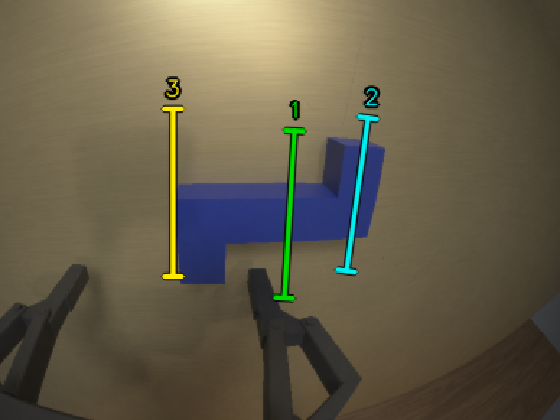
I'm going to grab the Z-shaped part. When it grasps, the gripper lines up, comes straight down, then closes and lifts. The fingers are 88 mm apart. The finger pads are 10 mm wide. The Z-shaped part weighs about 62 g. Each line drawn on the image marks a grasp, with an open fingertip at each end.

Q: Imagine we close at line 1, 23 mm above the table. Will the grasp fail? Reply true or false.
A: true
